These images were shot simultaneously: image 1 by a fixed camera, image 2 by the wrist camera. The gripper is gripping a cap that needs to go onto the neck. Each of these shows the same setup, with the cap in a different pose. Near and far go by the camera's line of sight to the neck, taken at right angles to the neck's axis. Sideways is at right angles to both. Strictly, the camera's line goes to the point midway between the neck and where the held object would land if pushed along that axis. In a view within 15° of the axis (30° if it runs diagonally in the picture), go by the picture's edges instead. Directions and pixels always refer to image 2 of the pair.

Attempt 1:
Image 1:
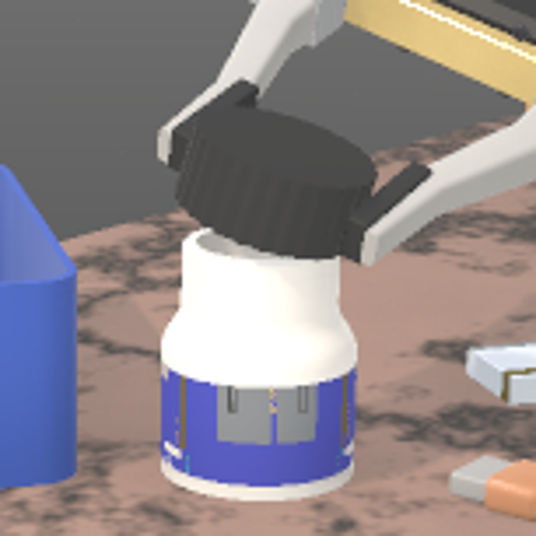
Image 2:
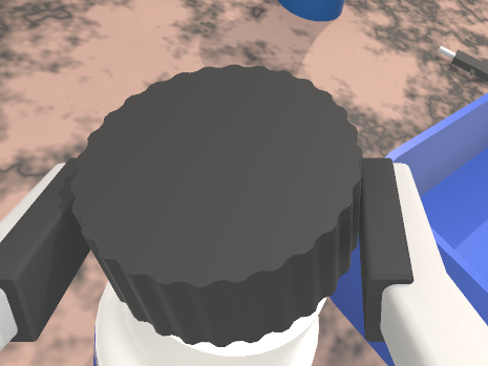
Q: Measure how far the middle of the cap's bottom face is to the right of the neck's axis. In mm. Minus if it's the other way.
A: -2
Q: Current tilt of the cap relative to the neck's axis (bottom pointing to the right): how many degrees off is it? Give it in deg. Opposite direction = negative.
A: +17
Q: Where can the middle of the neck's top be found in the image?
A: (235, 252)
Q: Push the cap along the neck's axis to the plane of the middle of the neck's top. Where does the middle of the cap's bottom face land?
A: (228, 244)

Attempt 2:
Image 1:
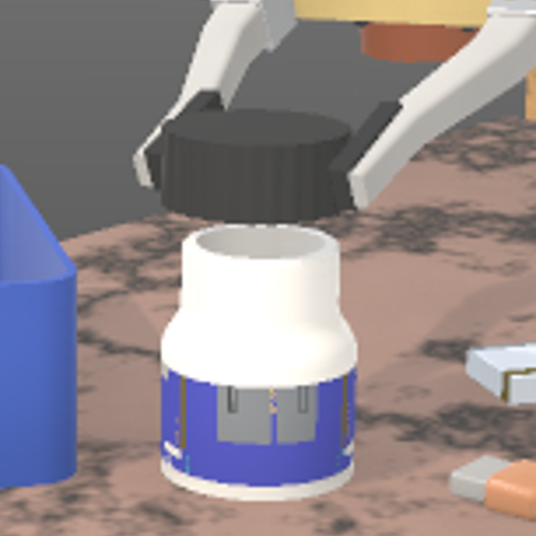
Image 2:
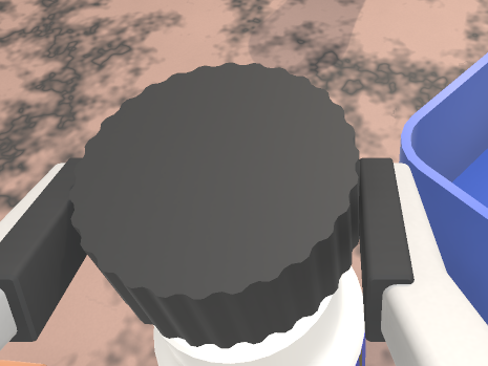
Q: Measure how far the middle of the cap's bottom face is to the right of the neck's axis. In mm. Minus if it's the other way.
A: +2
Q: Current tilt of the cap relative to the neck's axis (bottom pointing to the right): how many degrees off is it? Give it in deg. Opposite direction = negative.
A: 0
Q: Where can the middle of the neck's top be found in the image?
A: (241, 259)
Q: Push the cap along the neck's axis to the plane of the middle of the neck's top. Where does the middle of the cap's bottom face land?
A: (245, 248)

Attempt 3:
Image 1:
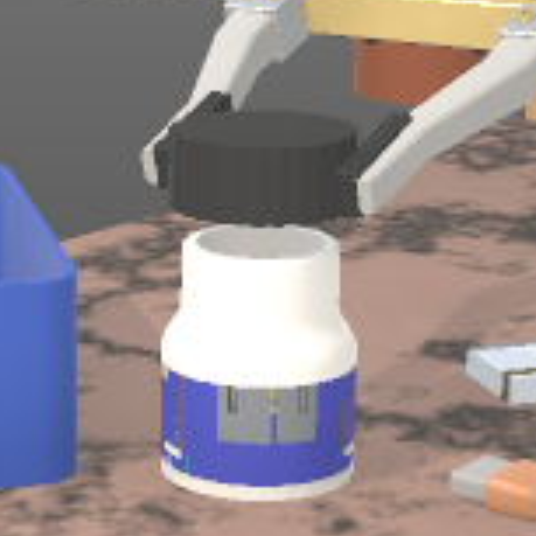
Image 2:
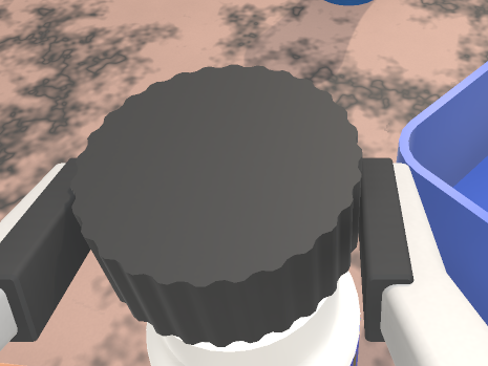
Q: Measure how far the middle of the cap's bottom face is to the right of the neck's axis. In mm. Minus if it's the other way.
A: 0
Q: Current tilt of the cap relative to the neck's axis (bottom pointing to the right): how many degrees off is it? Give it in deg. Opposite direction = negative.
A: 0
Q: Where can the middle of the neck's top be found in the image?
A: (241, 251)
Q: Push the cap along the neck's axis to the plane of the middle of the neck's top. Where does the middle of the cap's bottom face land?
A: (241, 251)

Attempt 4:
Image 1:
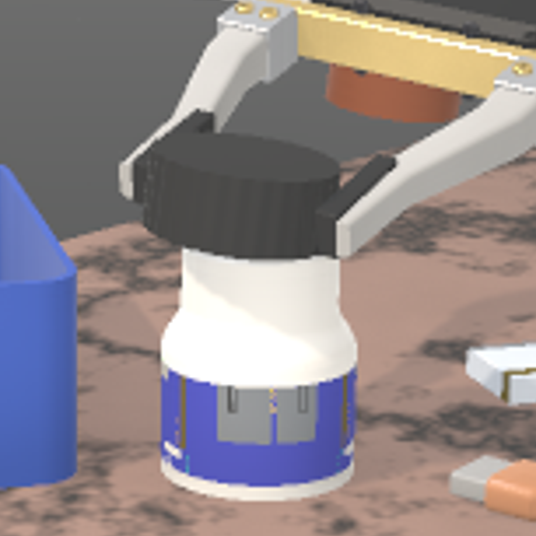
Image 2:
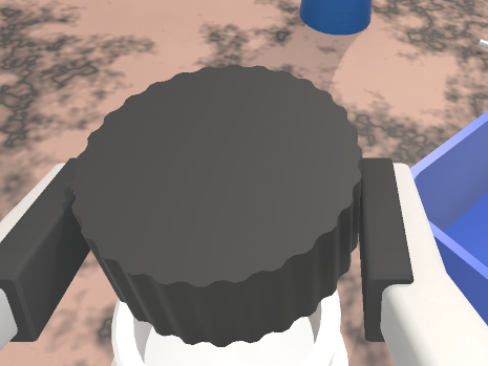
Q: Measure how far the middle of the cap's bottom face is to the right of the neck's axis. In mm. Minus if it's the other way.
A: +1
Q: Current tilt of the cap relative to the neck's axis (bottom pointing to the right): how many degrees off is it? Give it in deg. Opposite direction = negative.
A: +6
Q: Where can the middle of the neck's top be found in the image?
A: (230, 307)
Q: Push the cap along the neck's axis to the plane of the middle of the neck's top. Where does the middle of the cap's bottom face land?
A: (235, 240)

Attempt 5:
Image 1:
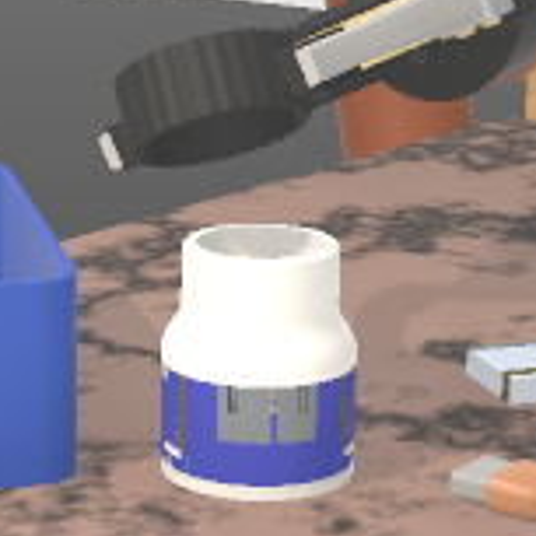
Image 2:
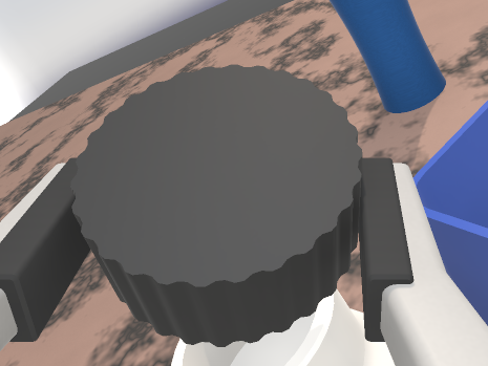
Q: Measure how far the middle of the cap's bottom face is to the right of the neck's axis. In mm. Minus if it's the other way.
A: +10
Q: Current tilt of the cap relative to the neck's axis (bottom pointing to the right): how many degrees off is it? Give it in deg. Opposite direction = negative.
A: -12
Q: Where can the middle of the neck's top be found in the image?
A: (248, 326)
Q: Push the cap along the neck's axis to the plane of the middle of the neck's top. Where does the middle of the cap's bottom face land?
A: (298, 311)
